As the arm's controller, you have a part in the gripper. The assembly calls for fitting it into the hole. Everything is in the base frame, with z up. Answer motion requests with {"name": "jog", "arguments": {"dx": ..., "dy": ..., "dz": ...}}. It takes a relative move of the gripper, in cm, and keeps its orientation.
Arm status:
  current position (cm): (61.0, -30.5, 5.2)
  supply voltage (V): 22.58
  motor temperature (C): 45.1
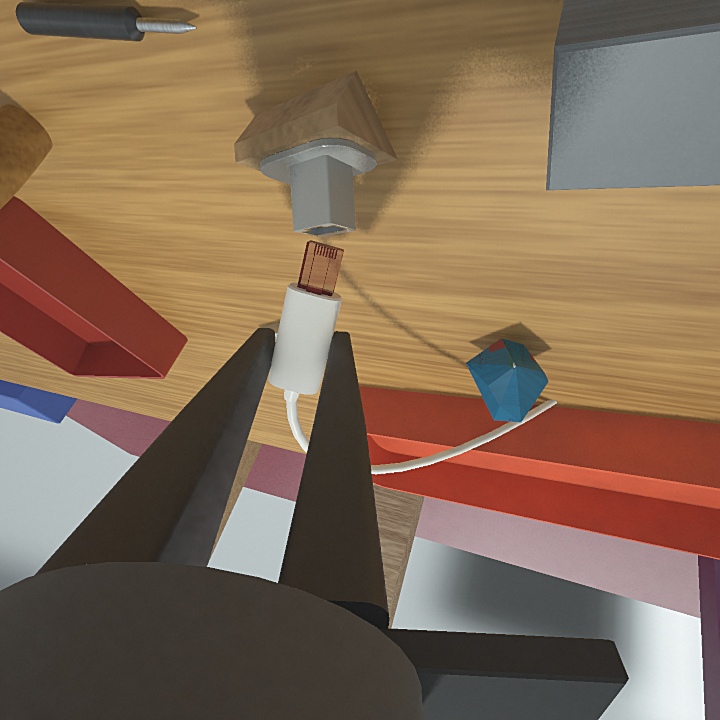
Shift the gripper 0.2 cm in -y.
{"name": "jog", "arguments": {"dx": 0.0, "dy": -0.2, "dz": 0.0}}

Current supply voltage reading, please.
22.58 V
